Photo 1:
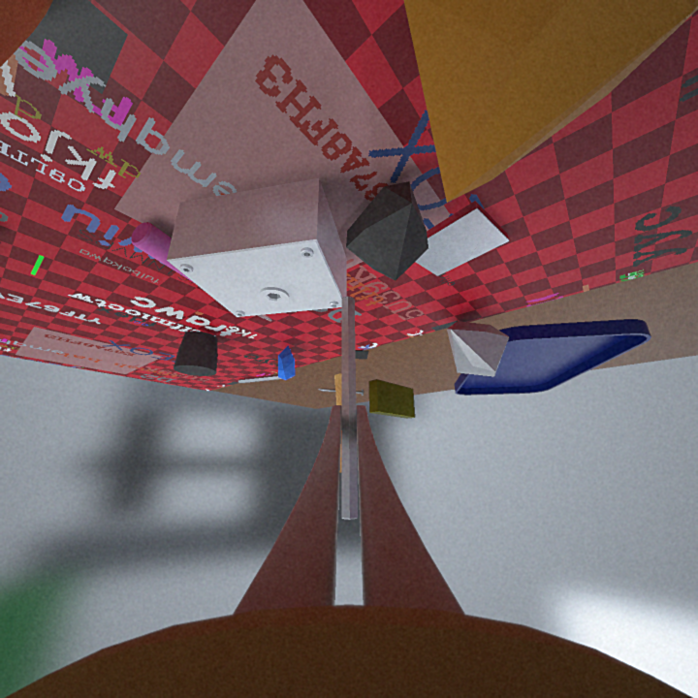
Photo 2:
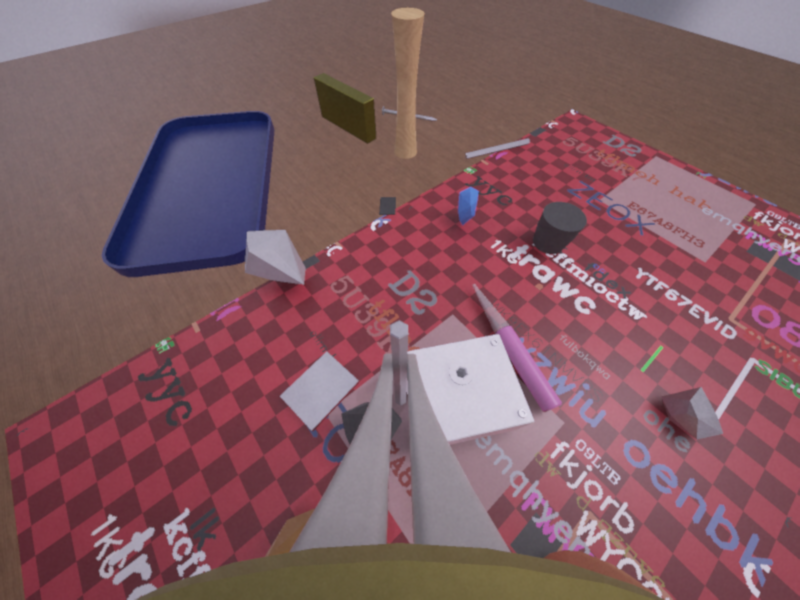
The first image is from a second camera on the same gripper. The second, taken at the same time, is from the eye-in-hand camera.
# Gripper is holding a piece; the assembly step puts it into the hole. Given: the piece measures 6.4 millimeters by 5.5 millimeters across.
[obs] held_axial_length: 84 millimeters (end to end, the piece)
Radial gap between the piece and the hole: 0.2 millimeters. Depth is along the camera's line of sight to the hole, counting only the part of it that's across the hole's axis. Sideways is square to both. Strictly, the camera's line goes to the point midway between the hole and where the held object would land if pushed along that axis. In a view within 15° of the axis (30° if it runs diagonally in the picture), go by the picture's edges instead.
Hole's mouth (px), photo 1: (274, 297)
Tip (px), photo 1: (348, 299)
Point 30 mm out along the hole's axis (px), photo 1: (268, 354)
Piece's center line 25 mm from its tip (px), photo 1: (348, 354)
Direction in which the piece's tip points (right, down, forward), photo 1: [-0.01, -0.95, 0.32]
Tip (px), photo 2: (400, 399)
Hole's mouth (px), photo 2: (461, 372)
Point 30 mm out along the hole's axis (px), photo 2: (471, 354)
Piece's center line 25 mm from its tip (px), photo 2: (400, 386)
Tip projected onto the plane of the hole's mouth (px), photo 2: (400, 404)
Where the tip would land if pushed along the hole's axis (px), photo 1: (348, 276)
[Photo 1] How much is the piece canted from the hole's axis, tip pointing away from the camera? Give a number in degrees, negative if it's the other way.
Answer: -1.3
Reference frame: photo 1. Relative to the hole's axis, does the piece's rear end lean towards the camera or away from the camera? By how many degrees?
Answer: 1.3° away
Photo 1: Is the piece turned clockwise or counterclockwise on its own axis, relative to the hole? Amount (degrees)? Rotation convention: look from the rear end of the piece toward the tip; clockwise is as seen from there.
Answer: 11.4° clockwise
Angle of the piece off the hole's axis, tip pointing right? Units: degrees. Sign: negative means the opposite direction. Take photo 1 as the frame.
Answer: -0.7
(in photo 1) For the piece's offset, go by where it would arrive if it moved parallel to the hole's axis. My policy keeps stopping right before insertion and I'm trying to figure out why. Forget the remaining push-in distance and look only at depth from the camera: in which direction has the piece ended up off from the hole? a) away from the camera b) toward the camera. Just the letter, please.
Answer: b
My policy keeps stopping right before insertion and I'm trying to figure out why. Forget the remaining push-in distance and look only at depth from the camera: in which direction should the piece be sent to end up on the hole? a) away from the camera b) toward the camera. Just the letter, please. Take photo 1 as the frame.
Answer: a
